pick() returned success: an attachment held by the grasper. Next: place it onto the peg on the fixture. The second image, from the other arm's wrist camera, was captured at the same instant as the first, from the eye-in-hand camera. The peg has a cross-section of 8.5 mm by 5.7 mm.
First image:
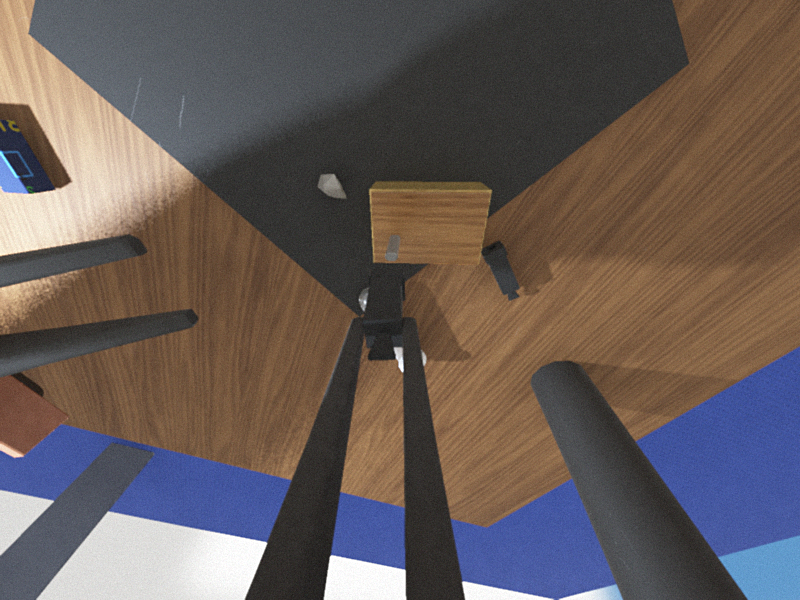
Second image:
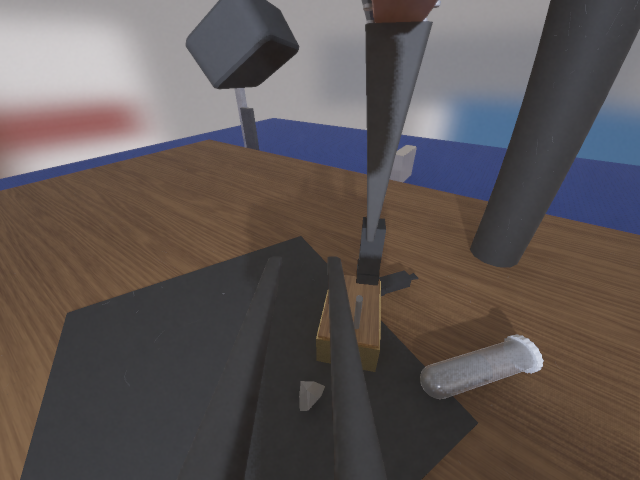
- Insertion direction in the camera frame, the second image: [0.01, 0.82, 0.58]
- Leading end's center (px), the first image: (388, 281)
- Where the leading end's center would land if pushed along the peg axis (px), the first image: (391, 262)
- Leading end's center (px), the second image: (367, 276)
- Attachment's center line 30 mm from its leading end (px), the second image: (371, 244)

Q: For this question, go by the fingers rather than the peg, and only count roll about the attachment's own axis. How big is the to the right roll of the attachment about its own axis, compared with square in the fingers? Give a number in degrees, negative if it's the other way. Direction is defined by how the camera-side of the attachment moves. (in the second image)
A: 2
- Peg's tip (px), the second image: (359, 298)
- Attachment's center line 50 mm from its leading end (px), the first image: (383, 337)
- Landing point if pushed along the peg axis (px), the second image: (364, 299)
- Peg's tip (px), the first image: (391, 257)
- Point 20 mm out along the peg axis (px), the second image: (361, 281)

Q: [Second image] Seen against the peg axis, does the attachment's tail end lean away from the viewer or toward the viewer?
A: Away

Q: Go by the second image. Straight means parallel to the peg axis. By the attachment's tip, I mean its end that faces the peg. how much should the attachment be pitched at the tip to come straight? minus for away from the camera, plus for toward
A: -3°
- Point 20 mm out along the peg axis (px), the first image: (388, 270)
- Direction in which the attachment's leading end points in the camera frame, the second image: [0.00, 0.84, 0.54]

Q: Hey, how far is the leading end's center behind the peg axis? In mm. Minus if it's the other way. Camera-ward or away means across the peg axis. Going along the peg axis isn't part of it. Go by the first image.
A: 4

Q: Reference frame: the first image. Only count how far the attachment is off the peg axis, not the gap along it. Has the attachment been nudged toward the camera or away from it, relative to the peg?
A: Away from it
